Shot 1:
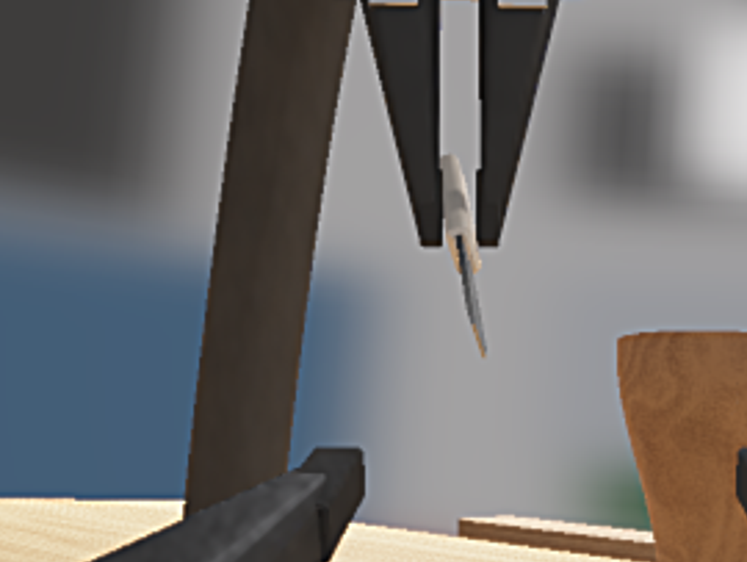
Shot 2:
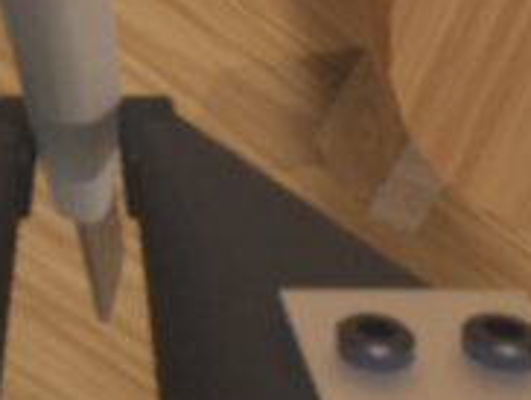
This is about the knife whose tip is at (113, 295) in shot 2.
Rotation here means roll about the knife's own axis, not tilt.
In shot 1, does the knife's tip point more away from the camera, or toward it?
toward
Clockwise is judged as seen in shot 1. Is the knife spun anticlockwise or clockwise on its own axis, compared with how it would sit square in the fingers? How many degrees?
anticlockwise, 15 deg
